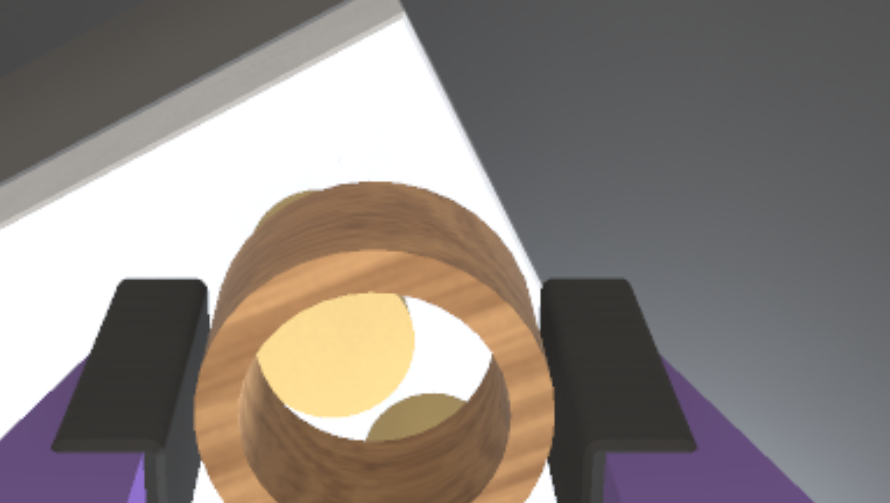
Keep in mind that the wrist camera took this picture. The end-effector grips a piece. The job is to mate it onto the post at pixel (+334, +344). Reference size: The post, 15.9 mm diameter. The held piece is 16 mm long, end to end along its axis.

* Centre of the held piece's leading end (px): (374, 332)
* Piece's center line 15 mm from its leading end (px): (374, 412)
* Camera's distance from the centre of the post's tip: 15.7 cm
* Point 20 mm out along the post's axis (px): (349, 433)
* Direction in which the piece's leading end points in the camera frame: [0.00, -0.38, 0.93]

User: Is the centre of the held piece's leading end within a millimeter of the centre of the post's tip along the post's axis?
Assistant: No
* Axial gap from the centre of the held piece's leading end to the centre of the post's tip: 24 mm
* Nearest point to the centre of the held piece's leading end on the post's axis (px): (352, 451)
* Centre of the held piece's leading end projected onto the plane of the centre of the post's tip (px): (352, 240)

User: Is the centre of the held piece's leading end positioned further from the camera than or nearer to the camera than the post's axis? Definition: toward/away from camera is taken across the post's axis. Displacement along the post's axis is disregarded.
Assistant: Nearer

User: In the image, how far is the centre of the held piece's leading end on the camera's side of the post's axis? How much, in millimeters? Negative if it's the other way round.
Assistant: +10

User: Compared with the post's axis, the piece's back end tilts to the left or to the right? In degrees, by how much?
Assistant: Left, 5°

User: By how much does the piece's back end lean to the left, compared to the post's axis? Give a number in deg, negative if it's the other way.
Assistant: +5
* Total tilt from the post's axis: 5°
